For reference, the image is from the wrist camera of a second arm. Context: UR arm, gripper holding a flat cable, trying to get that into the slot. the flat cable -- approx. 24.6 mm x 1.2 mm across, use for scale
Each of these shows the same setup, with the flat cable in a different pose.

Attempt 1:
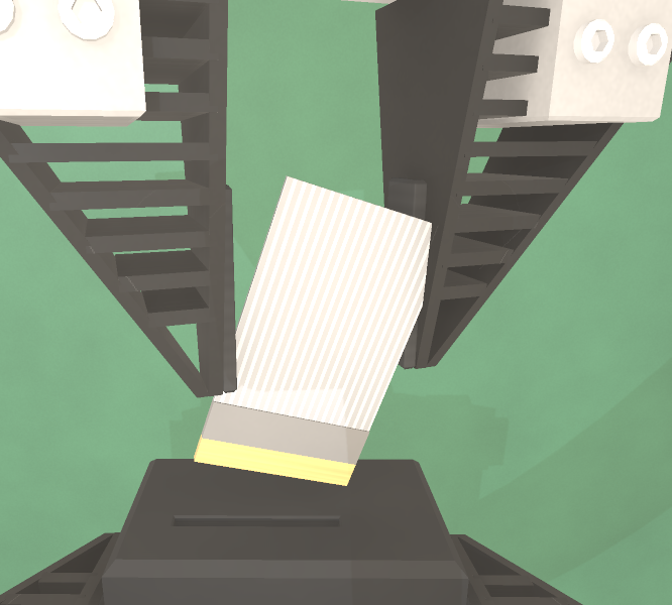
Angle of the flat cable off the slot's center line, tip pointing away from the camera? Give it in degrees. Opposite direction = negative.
1.5
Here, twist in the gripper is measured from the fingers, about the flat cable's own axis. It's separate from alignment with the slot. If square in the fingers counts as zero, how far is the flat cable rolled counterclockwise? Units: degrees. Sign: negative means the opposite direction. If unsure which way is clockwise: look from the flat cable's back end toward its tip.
-6.5
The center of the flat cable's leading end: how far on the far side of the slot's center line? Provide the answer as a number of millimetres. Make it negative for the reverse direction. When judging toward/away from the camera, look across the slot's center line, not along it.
1.3
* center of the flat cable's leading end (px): (272, 471)
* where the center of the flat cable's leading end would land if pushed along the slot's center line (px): (273, 515)

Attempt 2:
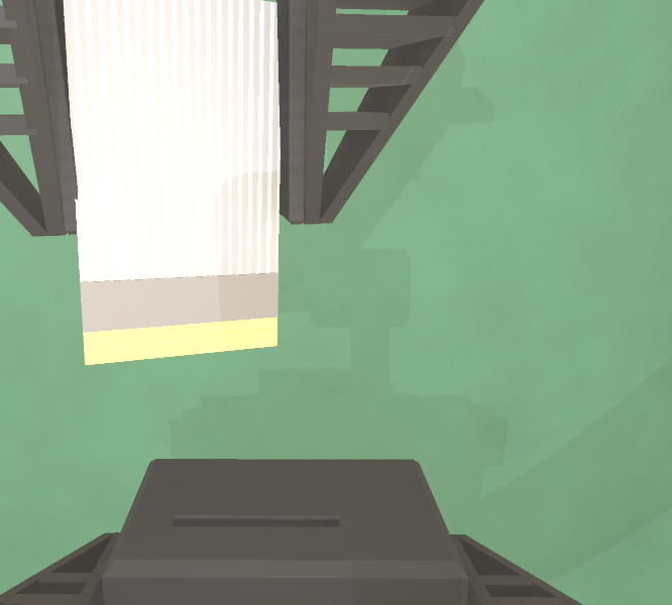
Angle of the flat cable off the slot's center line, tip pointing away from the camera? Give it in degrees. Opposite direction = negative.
-2.9
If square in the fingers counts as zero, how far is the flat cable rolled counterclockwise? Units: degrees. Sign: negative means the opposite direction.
11.0
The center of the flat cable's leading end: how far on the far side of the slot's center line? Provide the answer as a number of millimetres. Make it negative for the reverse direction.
-5.0
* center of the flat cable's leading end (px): (186, 353)
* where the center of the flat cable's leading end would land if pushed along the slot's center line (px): (196, 548)

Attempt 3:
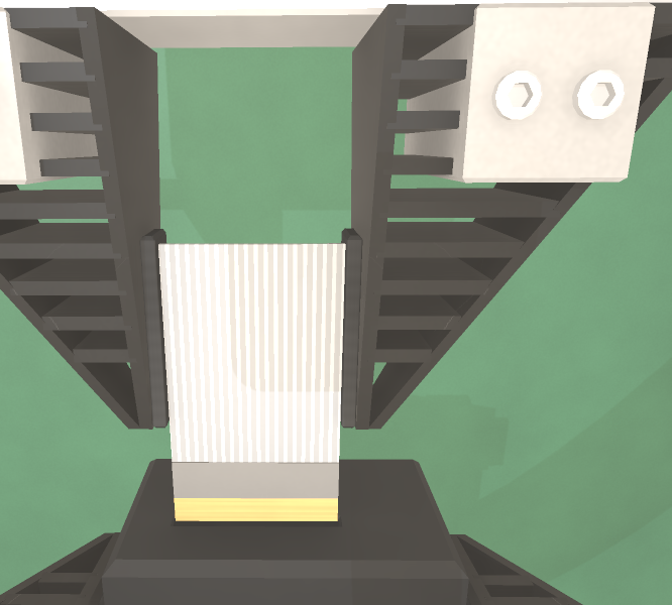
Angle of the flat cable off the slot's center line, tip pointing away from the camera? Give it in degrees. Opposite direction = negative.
0.0
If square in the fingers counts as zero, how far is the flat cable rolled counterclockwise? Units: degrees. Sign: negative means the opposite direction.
0.0
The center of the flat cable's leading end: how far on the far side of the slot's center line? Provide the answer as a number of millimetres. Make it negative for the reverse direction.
0.0
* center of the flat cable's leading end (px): (256, 518)
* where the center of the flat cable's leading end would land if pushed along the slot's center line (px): (256, 521)

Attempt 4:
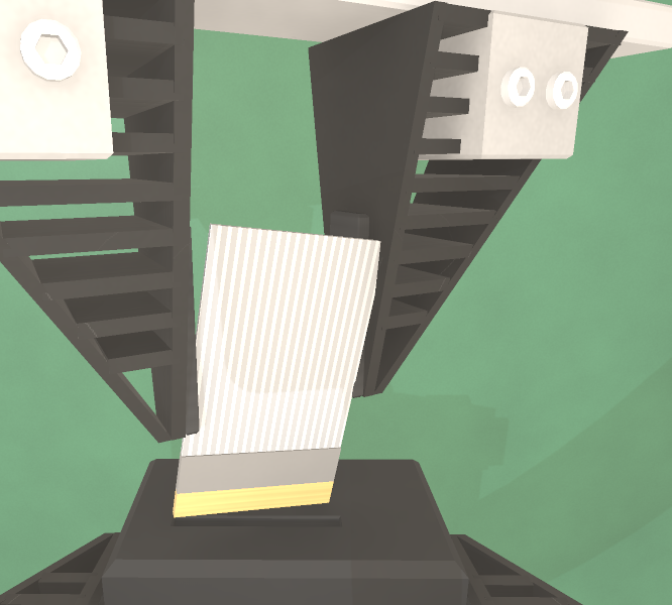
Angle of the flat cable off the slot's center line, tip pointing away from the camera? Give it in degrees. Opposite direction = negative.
2.0
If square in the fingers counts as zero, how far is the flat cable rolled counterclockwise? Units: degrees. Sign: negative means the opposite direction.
-7.1
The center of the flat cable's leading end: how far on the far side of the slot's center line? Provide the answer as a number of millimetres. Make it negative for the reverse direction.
-0.2
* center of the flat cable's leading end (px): (254, 507)
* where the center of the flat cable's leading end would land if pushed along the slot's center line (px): (254, 521)

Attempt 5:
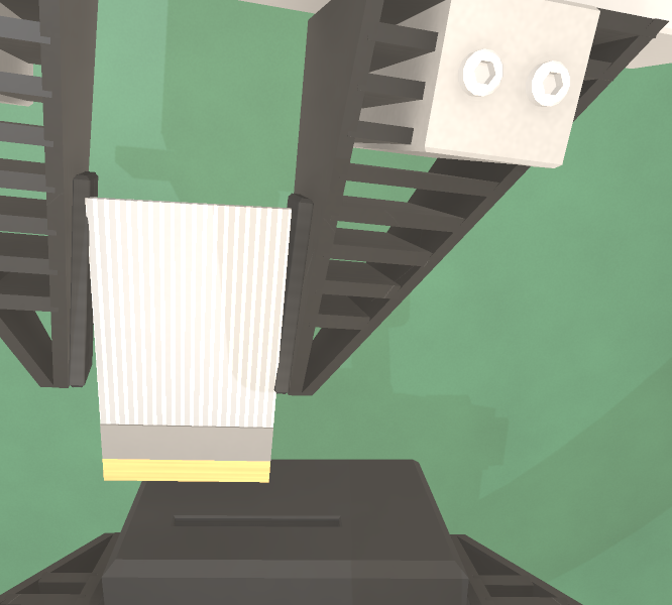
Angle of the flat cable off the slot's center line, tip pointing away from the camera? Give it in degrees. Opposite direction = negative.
8.4
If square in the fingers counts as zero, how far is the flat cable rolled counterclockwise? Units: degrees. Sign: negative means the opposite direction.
-5.4
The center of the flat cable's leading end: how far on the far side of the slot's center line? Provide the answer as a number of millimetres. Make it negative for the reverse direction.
2.2
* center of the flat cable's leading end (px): (187, 478)
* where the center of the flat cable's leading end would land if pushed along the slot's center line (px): (189, 516)

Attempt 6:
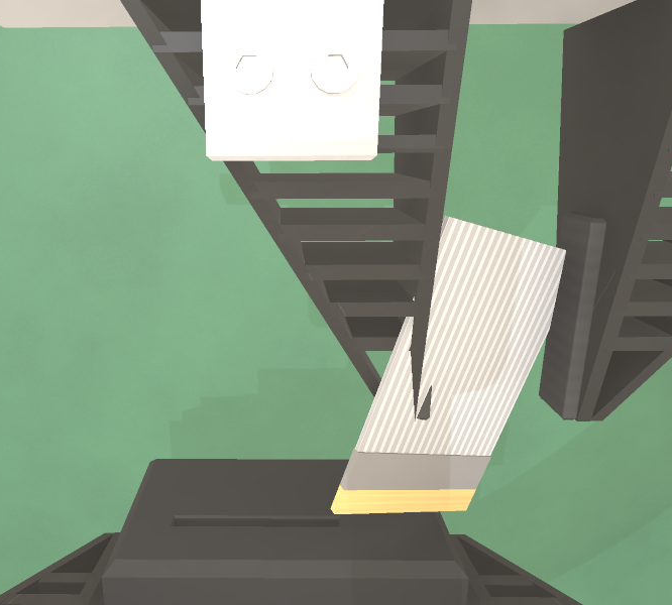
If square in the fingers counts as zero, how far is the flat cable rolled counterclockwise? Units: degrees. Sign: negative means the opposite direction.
23.2
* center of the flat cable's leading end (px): (402, 509)
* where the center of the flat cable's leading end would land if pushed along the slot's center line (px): (401, 529)

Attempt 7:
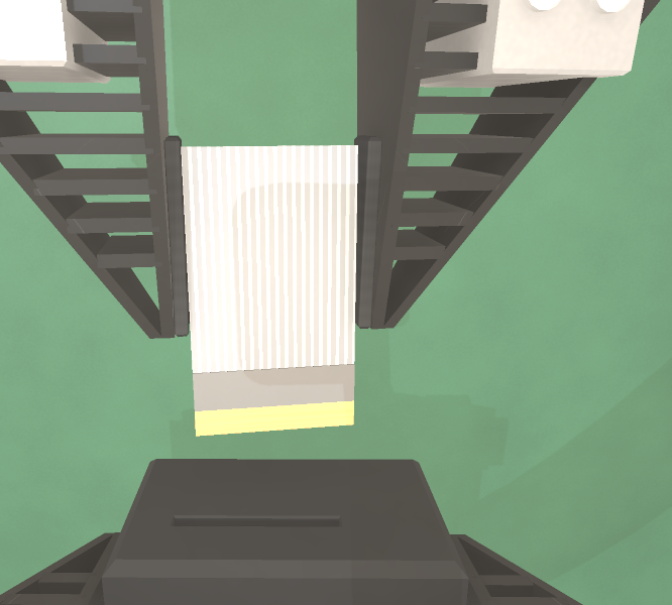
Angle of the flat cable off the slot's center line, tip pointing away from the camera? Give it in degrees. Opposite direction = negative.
-2.9
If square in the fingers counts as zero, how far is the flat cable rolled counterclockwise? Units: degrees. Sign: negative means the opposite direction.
0.0
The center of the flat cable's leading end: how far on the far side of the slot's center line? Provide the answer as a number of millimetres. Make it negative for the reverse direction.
5.1
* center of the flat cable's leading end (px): (275, 428)
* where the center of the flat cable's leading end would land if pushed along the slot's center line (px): (276, 500)

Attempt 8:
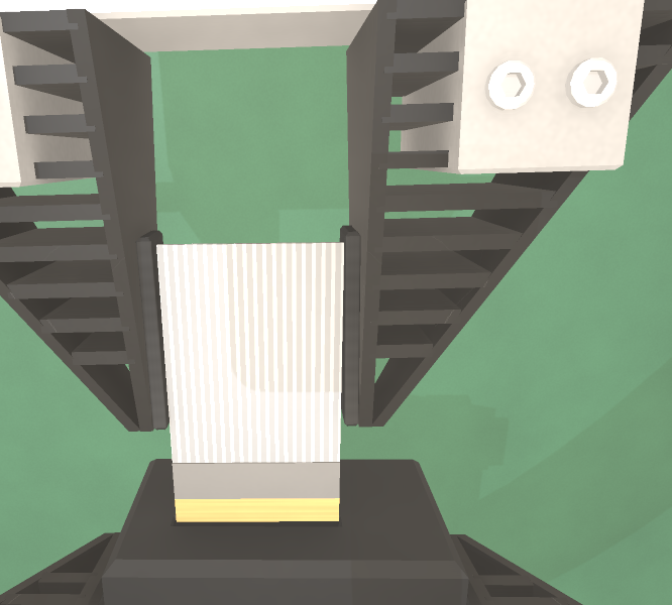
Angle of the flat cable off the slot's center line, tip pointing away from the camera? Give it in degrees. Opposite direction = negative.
0.0
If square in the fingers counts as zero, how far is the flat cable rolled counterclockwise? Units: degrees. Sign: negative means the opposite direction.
0.0
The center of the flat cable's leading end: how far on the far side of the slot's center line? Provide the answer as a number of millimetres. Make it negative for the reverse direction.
-0.2
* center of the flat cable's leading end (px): (257, 519)
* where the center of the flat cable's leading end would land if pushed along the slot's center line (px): (257, 521)
